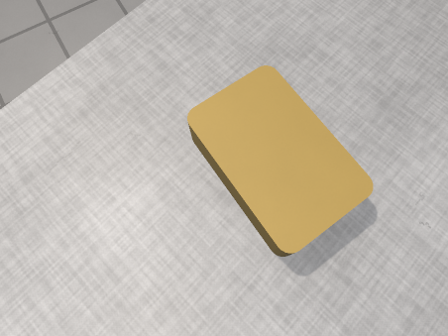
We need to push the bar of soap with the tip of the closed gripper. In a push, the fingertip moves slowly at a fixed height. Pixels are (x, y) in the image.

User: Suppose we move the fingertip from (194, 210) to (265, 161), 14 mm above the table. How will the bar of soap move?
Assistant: It slides along with almost no turn.
